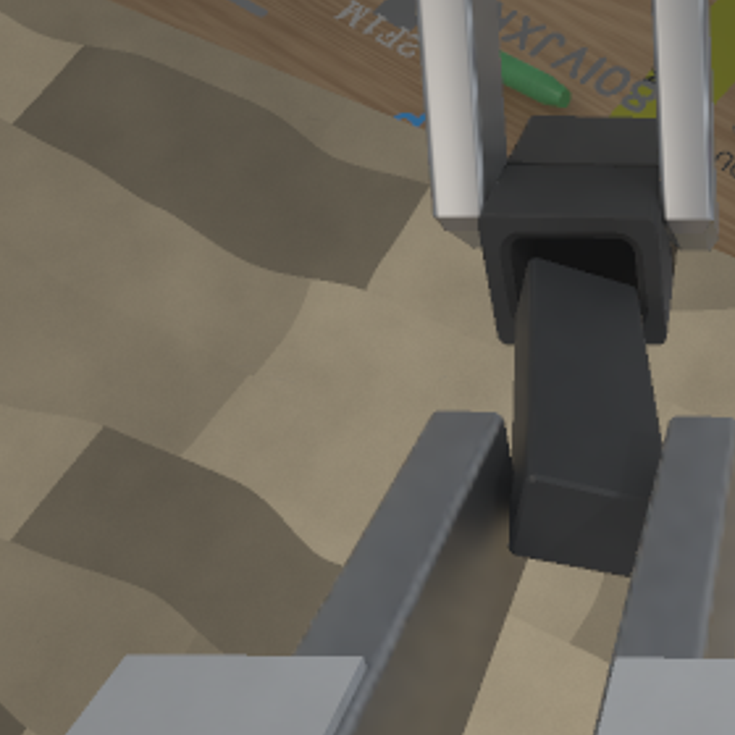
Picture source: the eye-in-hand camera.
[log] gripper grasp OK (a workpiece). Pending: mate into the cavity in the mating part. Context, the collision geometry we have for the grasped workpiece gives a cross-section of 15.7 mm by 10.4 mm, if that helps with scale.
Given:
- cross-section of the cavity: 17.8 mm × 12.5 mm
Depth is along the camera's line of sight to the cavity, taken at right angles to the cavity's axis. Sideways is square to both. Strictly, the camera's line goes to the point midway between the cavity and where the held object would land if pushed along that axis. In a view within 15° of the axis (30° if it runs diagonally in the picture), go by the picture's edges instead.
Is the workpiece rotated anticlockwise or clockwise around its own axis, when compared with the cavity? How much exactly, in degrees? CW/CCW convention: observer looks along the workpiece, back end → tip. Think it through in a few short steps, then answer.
Across its tip, its midline runs from (525, 289) to (626, 318)
Matched to the cavity, that would run from (524, 306) to (628, 301)
So it's rolled about 20° clockwise
Answer: clockwise, 20 deg
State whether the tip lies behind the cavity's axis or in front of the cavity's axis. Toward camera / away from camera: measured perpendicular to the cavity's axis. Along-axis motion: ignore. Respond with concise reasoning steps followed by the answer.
Tip at (576, 303), cavity at (575, 283)
Gap along the axis ≈ 3.5 mm
Pushed straight in, it lands at (579, 294)
Its miss has a component of 9.5 px away from the viewer
Scale that way ≈ 6.31 px/mm
Offset = 9.5 / 6.31 = 1.5 mm
Answer: behind
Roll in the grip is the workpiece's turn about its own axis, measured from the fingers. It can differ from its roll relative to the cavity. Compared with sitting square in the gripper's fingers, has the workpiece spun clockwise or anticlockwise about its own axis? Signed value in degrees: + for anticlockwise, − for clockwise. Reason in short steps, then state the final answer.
Across its tip, its midline runs from (525, 289) to (626, 318)
Square in the fingers, that would run from (524, 306) to (628, 301)
So it's rolled about 20° clockwise
Answer: -20
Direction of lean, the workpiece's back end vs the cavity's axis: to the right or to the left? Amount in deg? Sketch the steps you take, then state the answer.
Tip at (576, 303)
50 mm back along its center line: (588, 474)
If it were straight, that would be at (530, 476)
The difference has a component of 55.2 px to the right
At about 9.2 px/mm, that's 55.2 / 9.2 = 6.0 mm
Its back end leans asin(6.0 / 50) = 7° that way, so its tip points to the left
Answer: right, 7 deg
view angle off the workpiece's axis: 22 deg
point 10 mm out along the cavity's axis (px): (567, 309)
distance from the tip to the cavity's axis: 1.8 mm
